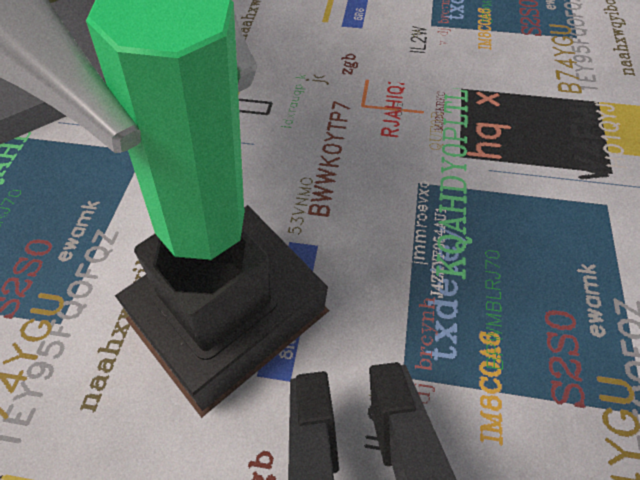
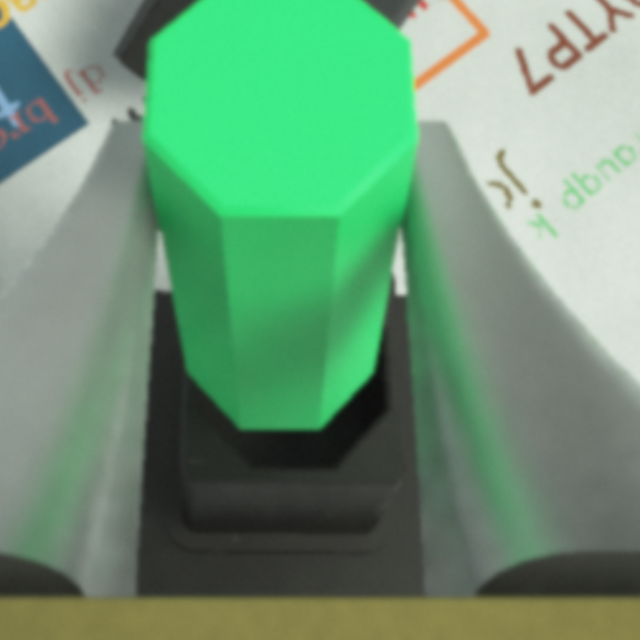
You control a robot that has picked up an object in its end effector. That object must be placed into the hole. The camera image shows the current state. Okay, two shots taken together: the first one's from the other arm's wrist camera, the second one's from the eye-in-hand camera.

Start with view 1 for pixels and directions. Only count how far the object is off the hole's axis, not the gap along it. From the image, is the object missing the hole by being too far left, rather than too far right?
No
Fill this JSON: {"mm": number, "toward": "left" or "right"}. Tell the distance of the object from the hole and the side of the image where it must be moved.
{"mm": 1.9, "toward": "left"}
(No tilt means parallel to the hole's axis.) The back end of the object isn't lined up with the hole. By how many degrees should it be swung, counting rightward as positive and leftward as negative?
-3°
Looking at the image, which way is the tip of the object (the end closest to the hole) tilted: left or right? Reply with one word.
left
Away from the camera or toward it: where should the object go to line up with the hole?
Toward it
